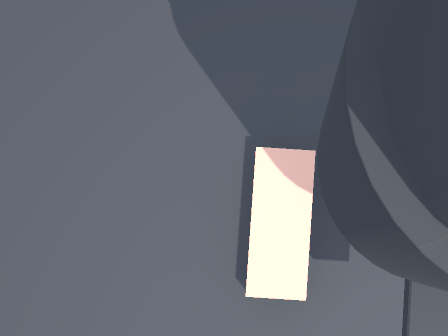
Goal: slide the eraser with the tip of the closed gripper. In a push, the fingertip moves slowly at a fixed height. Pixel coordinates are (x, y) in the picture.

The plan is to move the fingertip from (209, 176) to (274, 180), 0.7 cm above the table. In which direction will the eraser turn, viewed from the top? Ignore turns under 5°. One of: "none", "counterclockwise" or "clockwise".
clockwise
